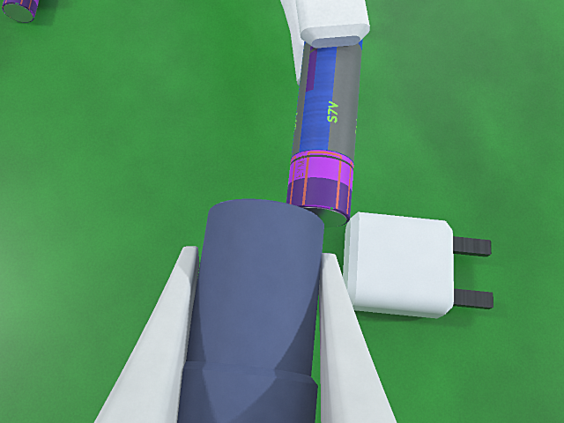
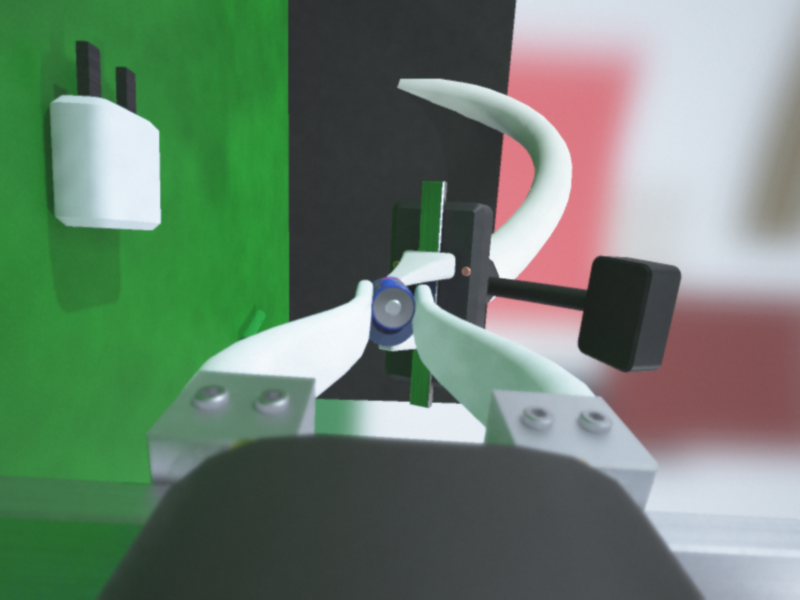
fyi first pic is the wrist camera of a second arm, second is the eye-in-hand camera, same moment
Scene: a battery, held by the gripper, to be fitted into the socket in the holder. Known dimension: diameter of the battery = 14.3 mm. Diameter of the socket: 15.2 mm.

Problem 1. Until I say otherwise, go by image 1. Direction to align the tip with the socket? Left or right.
left
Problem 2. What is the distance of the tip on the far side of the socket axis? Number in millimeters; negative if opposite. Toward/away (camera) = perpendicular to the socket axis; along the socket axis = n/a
0
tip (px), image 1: (317, 218)
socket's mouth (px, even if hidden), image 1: (266, 219)
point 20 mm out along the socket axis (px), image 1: (276, 137)
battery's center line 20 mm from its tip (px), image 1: (324, 136)
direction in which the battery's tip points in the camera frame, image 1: [-0.11, 0.94, -0.33]
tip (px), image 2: (390, 293)
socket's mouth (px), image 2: (389, 317)
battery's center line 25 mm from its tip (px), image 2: (391, 299)
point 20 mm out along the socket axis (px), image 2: (389, 325)
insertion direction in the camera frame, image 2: [-0.04, -0.11, 0.99]
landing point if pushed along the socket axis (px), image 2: (390, 292)
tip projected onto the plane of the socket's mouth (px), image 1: (316, 225)
